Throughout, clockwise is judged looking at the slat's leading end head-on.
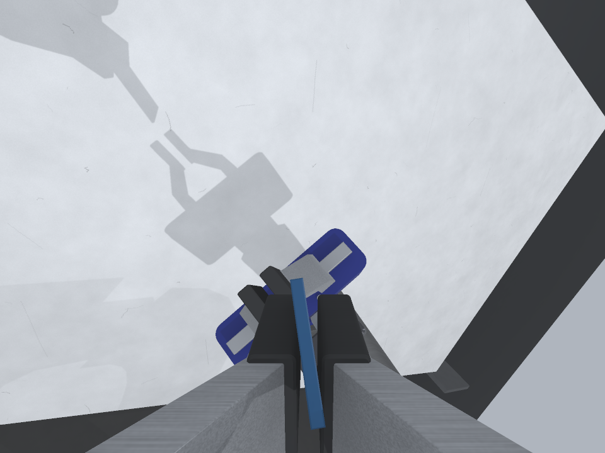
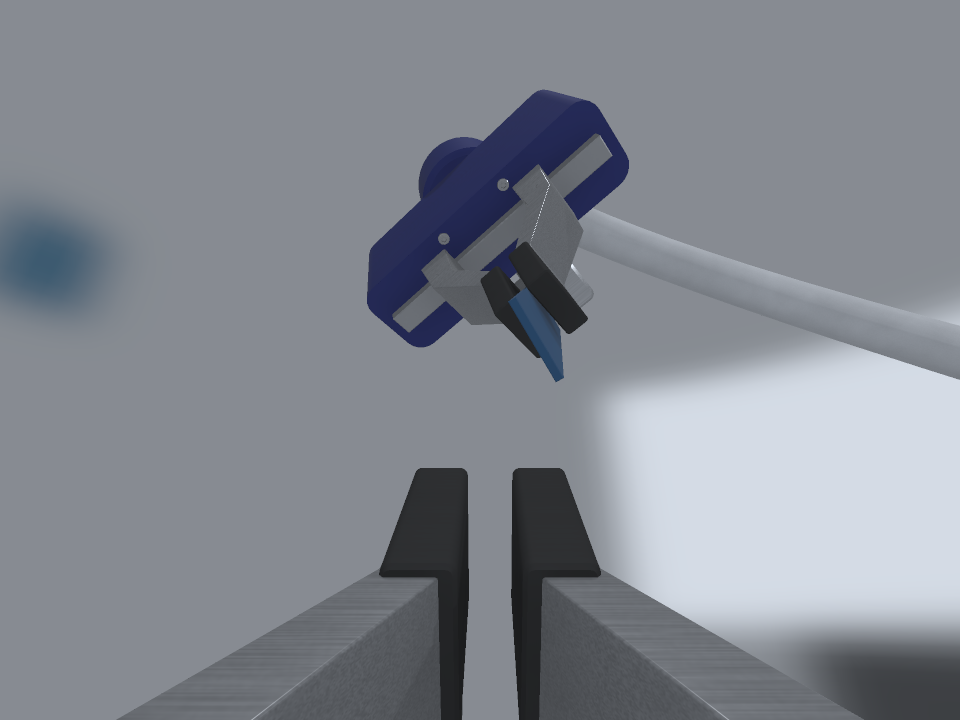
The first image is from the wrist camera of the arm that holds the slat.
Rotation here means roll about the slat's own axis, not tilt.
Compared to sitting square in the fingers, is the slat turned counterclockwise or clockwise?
clockwise
